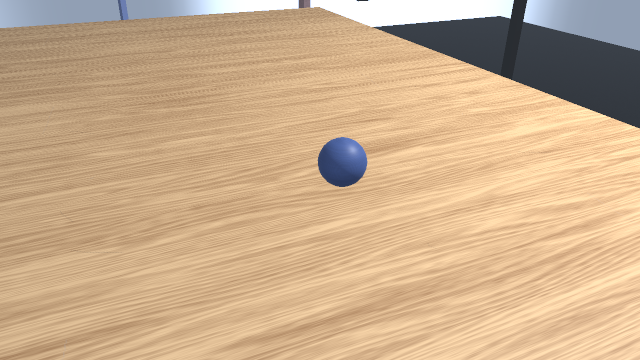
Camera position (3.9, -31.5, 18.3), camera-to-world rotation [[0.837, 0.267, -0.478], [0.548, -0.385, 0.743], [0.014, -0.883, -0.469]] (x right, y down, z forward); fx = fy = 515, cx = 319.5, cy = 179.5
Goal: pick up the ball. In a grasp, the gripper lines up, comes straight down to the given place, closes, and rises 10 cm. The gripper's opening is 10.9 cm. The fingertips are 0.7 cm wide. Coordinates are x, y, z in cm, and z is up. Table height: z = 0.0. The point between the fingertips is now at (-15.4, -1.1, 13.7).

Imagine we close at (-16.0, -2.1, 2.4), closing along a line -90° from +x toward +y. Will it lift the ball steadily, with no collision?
No.
